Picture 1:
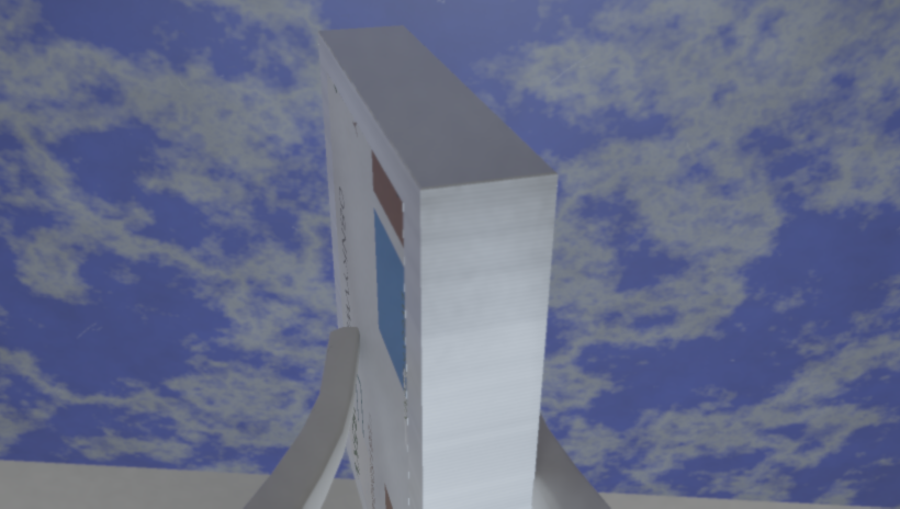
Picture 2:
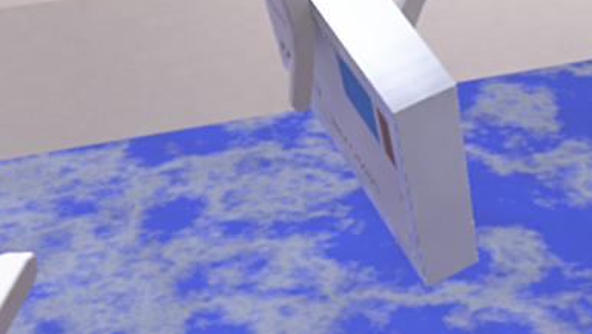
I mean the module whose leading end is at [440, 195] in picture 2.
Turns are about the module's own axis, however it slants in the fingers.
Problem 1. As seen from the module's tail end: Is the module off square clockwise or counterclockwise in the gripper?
clockwise
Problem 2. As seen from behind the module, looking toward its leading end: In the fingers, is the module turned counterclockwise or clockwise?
clockwise
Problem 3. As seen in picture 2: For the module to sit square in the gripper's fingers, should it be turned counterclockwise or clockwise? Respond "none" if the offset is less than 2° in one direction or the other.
clockwise
